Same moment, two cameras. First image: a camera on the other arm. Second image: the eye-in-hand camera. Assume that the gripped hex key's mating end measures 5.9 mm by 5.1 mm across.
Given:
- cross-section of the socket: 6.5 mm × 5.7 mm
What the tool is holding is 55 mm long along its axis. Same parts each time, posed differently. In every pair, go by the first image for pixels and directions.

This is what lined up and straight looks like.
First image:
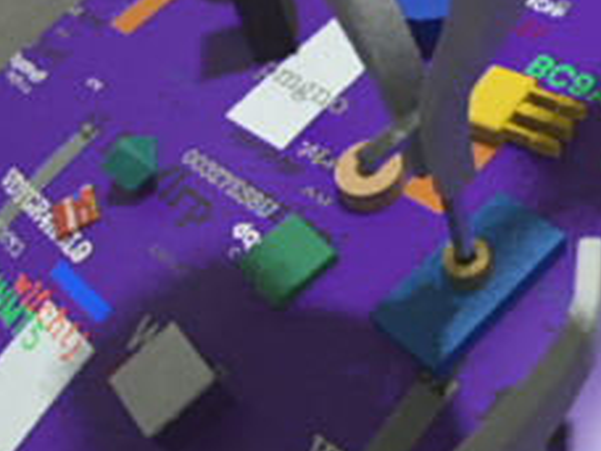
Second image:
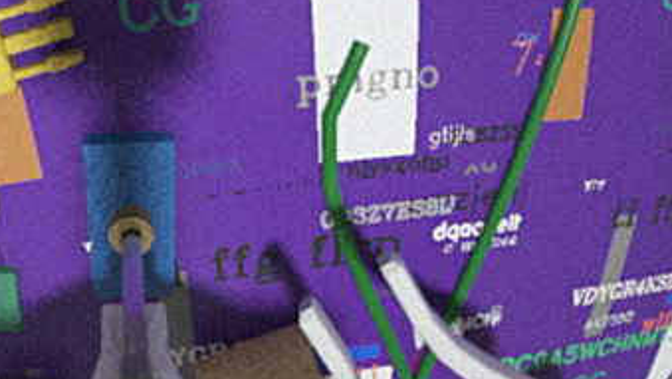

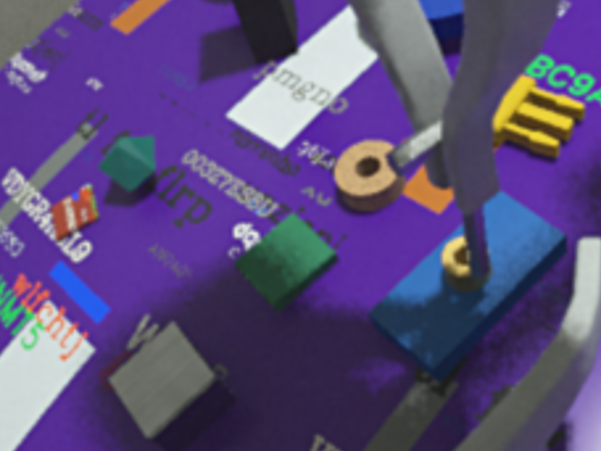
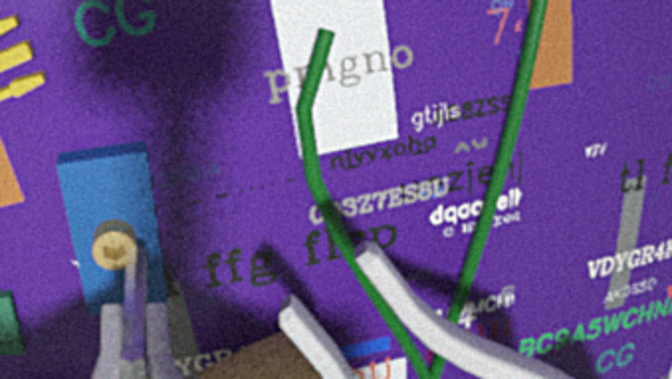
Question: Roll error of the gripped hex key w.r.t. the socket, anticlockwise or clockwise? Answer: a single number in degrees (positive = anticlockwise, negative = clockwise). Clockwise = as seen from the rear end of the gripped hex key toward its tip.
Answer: -2
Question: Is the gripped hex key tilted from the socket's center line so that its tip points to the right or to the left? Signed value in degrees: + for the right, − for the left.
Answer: -4
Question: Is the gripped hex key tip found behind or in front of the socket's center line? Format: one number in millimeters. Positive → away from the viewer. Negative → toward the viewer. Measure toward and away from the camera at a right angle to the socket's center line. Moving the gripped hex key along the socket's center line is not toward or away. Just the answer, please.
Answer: -5.7
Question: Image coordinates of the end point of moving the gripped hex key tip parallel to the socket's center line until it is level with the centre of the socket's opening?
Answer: (479, 271)

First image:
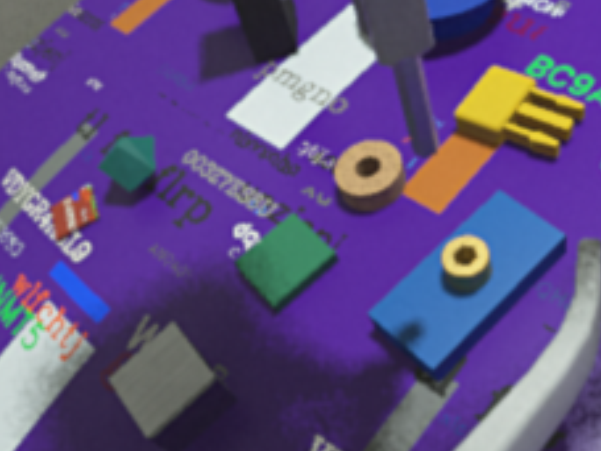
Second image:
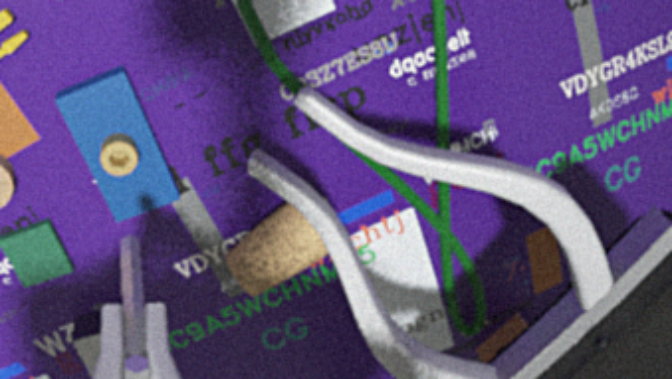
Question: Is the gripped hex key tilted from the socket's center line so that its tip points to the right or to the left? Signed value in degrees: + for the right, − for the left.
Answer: 0
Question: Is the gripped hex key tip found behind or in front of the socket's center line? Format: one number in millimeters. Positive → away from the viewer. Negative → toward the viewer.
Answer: -3.2
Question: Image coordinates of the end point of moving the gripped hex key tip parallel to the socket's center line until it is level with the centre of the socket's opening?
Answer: (457, 267)
